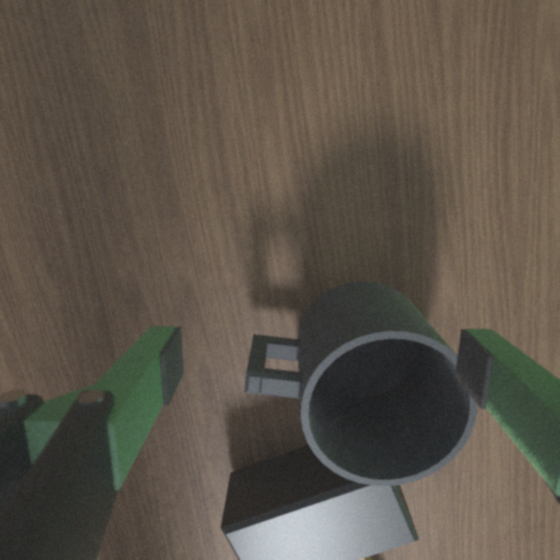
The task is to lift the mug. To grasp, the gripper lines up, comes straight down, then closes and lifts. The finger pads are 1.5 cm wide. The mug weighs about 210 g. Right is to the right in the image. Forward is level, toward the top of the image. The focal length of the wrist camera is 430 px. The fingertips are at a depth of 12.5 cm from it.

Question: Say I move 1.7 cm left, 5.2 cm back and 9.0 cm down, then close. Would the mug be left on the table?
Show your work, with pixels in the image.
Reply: Open fingertips: [197, 366] and [349, 368]
Their height above the table: 5.1 cm
Way in: clear.
The fingers overlap it by 2.9 cm from their tips.
Width at the pads: 3.3 cm
Once gripped, the pads press on it about 5° from head-on.
Weight: about 210 g
Center of mass: [359, 365], 4.5 cm horizontally from the middle of where it's gripped
The pads can hold that.
Answer: No
